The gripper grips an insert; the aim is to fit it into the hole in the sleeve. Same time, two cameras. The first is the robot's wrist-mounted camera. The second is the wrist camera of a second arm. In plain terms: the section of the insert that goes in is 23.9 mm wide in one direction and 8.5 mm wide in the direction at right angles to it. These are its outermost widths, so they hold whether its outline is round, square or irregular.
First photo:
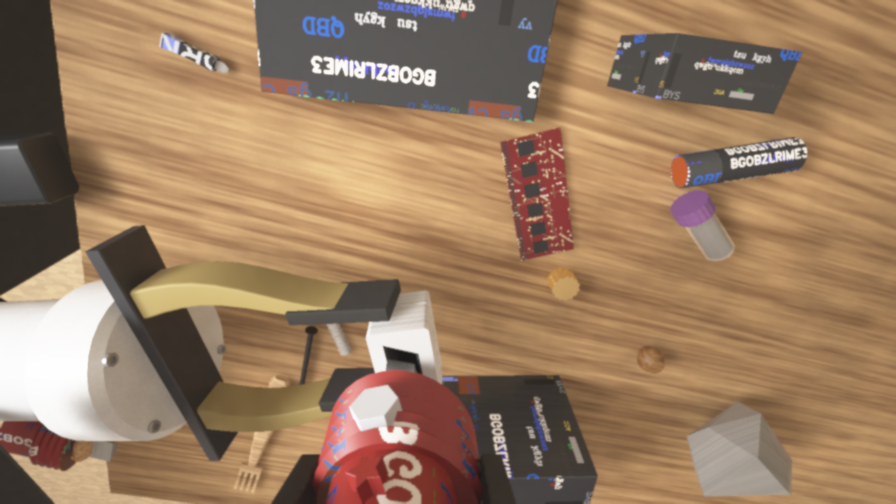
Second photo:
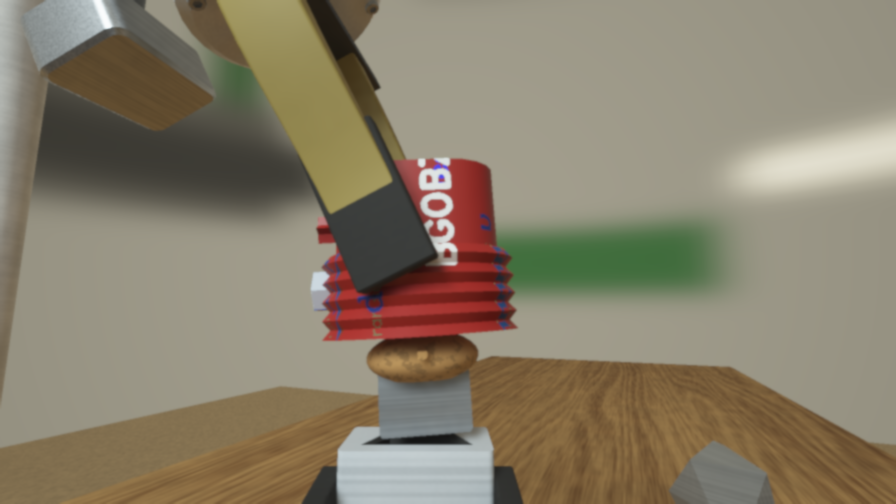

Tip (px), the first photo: [407, 383]
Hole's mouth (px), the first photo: [406, 375]
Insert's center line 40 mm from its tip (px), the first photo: [401, 489]
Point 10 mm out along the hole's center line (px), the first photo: [404, 396]
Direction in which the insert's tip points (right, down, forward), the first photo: [-0.05, -0.39, 0.92]
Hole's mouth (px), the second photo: [418, 437]
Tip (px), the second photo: [426, 431]
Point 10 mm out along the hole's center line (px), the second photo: [418, 398]
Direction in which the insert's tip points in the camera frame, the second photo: [0.06, 0.98, -0.16]
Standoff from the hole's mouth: 1.7 mm
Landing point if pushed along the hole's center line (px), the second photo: [426, 437]
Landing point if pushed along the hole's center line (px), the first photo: [407, 379]
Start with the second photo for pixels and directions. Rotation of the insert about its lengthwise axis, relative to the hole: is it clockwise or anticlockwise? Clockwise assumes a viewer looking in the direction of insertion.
Anticlockwise
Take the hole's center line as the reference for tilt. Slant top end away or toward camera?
toward
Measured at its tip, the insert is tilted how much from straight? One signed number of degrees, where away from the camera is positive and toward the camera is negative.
-2°
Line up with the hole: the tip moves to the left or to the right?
Left
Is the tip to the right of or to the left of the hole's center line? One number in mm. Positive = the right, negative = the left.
+2.2
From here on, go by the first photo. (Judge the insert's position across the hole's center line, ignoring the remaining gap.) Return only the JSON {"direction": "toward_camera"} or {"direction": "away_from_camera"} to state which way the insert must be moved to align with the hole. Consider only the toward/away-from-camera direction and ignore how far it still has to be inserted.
{"direction": "toward_camera"}
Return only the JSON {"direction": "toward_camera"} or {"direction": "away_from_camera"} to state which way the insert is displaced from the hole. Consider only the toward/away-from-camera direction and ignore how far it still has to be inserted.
{"direction": "away_from_camera"}
